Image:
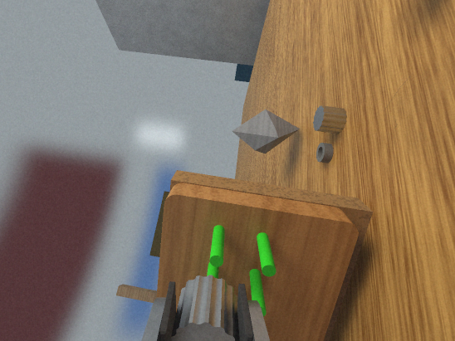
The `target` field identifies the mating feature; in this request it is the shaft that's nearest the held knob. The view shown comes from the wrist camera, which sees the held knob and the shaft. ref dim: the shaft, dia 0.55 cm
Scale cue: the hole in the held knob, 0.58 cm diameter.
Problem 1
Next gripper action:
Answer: Move the held knob 1 mm right and 3 mm away from the camera. Then push it straight on.

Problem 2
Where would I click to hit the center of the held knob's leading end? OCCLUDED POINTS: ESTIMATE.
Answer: [208, 298]

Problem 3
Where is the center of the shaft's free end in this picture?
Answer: [216, 261]

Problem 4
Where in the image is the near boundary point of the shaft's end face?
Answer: [216, 255]

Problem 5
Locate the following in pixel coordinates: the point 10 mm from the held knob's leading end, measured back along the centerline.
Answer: [205, 330]

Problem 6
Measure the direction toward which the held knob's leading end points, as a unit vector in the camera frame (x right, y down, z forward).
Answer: [0.10, -0.24, 0.96]

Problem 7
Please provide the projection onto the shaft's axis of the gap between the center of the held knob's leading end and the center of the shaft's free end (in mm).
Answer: 20 mm

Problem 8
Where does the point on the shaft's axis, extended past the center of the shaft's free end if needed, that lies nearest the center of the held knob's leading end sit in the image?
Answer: [212, 307]

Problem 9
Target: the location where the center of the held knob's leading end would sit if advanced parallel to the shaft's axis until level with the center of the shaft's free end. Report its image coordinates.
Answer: [213, 253]
